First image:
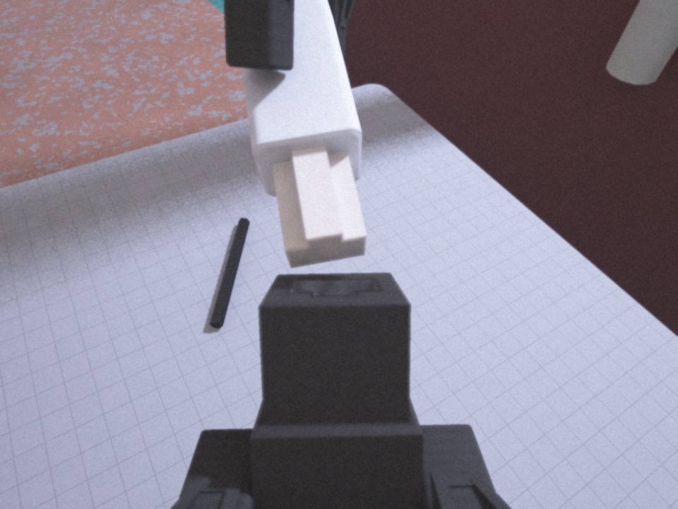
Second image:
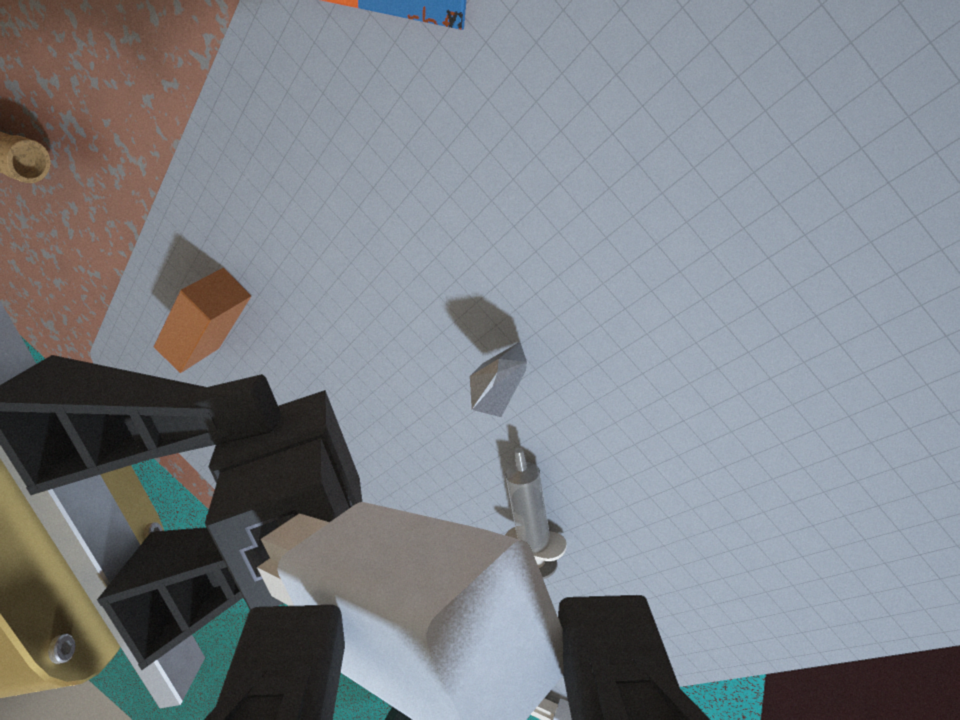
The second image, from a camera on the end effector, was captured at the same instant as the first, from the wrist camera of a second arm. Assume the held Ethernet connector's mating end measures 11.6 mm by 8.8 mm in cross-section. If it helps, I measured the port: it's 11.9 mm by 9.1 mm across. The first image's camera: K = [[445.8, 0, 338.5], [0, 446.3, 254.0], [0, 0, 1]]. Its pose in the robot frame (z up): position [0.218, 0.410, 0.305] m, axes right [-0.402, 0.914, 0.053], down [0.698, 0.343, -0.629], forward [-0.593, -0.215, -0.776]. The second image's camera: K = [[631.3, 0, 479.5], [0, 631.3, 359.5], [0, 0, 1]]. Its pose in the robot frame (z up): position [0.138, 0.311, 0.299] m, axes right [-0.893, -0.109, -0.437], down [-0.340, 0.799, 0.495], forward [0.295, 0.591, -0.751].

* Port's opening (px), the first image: [334, 285]
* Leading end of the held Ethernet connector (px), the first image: [327, 253]
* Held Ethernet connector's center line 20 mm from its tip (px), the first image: [306, 142]
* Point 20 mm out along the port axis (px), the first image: [332, 140]
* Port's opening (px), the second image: [285, 551]
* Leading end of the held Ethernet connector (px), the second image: [295, 558]
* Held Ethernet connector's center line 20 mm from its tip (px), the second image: [364, 587]
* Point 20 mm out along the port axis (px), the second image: [278, 644]
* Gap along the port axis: 4 mm
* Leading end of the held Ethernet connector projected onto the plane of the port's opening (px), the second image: [296, 542]
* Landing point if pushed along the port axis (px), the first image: [327, 282]

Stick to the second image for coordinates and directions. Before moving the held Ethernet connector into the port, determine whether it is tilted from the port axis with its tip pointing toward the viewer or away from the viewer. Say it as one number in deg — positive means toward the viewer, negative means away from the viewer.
-23.6

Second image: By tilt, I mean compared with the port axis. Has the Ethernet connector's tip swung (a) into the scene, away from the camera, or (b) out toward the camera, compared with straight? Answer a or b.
a

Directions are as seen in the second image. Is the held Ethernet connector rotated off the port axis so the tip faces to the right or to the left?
Left

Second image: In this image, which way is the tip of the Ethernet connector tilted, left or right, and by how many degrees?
Left, 25.1 degrees

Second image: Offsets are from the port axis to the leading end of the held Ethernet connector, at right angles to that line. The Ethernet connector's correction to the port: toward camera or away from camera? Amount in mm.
Away from camera, 2 mm.

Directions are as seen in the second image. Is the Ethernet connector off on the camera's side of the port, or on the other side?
the camera's side

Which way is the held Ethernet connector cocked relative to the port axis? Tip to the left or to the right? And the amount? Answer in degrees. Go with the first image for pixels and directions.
9.1° right
